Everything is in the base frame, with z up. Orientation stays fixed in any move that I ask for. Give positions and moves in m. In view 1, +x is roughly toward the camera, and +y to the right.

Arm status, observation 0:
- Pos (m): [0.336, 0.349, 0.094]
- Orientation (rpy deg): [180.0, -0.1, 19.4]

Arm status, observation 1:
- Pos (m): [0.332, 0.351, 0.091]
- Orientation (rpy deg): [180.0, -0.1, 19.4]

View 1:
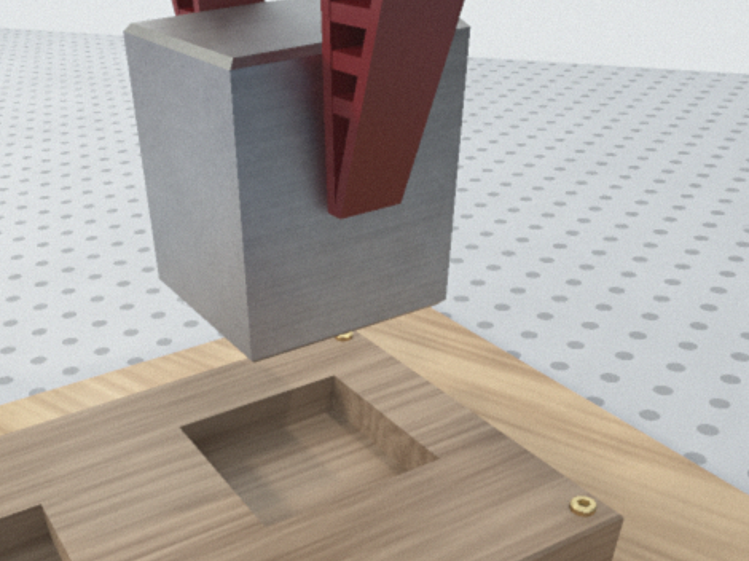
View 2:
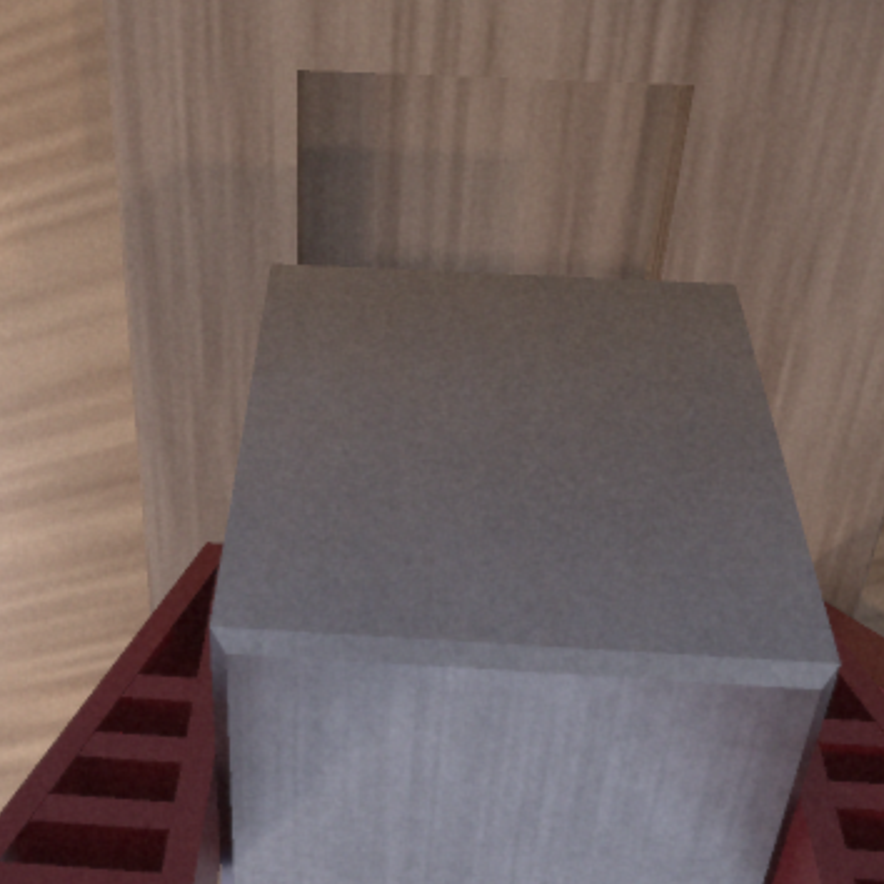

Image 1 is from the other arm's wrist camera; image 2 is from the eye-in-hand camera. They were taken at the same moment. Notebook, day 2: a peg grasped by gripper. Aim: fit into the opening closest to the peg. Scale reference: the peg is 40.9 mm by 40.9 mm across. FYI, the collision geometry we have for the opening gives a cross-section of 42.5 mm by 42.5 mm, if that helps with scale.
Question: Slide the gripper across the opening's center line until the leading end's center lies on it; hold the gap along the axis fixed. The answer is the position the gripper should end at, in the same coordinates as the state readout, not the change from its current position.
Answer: [0.332, 0.352, 0.091]
